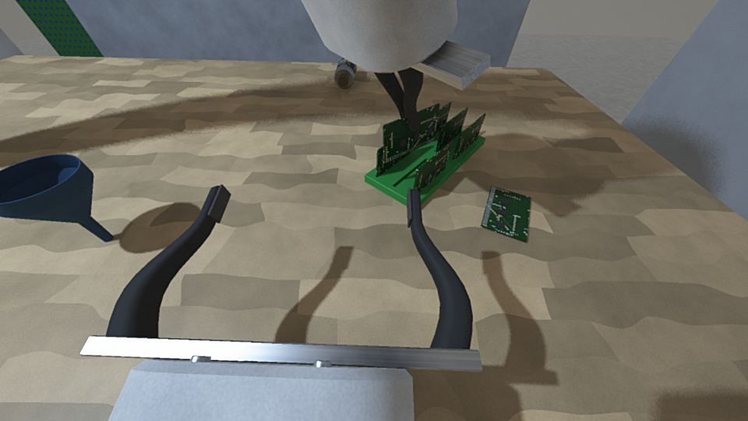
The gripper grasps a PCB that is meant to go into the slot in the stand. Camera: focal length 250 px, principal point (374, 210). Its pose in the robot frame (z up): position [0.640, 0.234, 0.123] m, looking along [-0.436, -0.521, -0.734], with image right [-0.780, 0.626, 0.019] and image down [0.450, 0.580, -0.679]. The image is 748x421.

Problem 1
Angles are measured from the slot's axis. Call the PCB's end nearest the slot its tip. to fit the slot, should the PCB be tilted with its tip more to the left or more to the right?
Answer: left
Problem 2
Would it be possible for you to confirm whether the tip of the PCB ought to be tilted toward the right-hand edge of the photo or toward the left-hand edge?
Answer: It ought to be tilted toward the left-hand edge.
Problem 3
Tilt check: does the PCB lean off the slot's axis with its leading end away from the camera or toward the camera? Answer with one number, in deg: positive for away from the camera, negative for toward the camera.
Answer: 2
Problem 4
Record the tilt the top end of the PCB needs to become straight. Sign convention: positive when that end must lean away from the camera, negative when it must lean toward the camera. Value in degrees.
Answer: 2°
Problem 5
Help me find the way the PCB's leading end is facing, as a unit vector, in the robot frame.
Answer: [-0.07, 0.02, -1.00]
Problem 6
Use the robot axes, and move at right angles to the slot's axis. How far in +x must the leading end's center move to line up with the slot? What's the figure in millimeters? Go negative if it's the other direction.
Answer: -5.7
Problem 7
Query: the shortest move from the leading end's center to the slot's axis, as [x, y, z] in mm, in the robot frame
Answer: [-5.7, 0.4, 0.0]
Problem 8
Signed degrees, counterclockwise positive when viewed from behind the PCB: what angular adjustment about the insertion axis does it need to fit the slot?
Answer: +16
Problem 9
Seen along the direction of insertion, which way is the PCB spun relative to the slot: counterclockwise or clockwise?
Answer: It's spun clockwise.
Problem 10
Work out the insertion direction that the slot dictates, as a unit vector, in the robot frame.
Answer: [0.00, 0.00, -1.00]
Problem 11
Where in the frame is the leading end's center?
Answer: (409, 151)
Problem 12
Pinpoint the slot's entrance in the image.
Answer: (411, 171)
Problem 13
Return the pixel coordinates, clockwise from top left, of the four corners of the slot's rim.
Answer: (392, 185), (425, 158), (428, 159), (394, 187)
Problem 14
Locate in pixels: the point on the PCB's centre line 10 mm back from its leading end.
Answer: (410, 141)
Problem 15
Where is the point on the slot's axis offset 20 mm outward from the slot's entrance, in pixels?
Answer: (414, 153)
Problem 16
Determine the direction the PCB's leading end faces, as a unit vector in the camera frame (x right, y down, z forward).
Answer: [0.05, 0.66, 0.75]
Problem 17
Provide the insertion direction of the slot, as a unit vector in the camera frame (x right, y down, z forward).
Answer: [-0.02, 0.68, 0.73]
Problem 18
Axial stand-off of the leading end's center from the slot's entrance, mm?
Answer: 24.3 mm
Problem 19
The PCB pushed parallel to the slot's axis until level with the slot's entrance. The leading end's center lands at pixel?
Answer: (406, 173)
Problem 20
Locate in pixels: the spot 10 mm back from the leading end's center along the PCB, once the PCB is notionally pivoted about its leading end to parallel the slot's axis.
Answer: (411, 141)
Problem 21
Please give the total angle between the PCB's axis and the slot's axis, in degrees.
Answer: 4°
